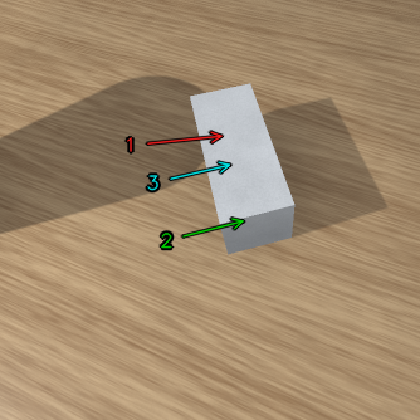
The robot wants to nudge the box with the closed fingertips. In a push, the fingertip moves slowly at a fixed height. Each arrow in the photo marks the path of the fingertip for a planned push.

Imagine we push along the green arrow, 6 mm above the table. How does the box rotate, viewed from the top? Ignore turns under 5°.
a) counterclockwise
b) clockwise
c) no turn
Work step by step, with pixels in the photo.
The push goes from [183, 236] to [242, 221].
In the photo, it goes mostly right.
The center of mass is at [239, 165]. Projected to the push's height, it's at [241, 177].
The push's line passes below the center of mass.
Pushing right, below the center of mass, turns it counterclockwise.
Answer: a
